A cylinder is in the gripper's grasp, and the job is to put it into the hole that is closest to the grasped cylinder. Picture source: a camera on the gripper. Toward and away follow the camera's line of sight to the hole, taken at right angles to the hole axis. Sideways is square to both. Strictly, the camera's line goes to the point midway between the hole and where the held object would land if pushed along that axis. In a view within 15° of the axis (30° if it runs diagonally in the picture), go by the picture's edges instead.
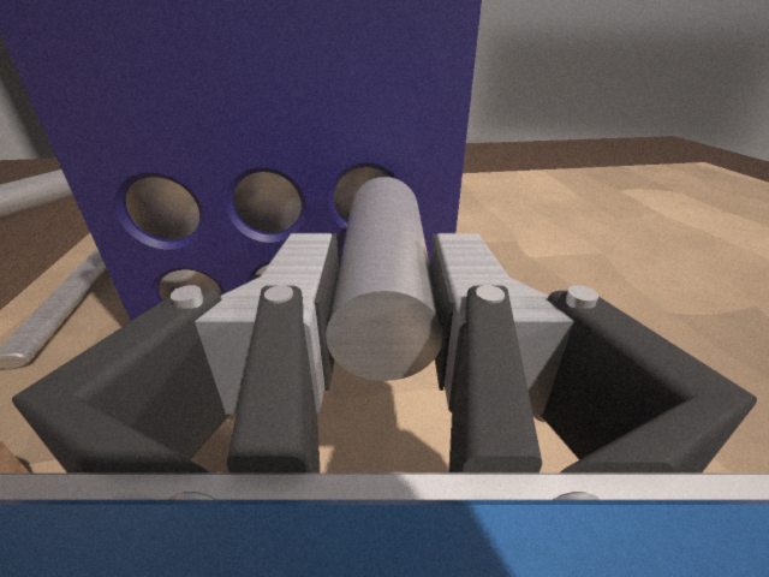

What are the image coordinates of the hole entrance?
(365,201)
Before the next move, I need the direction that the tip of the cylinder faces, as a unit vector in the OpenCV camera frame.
[0.00, -0.54, 0.84]
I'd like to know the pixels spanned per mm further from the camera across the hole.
2.7
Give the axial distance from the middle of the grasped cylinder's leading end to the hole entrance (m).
0.009 m
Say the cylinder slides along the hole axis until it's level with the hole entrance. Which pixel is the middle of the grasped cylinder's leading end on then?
(380,200)
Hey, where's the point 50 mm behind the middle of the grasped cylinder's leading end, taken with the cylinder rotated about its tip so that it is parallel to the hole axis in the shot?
(420,289)
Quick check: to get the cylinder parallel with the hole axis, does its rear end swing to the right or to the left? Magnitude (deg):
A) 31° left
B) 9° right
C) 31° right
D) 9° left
B
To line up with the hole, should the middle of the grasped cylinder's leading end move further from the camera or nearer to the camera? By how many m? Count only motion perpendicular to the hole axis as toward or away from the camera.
Nearer, 0.002 m
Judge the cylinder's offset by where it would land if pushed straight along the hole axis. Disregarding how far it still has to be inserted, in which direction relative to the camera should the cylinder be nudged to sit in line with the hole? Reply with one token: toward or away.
toward
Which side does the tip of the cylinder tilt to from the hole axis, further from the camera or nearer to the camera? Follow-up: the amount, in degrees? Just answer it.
Further, 3°
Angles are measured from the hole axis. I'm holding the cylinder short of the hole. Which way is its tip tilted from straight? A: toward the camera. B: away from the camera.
B
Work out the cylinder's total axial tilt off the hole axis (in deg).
10°
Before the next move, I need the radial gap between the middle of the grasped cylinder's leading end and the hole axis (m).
0.005 m
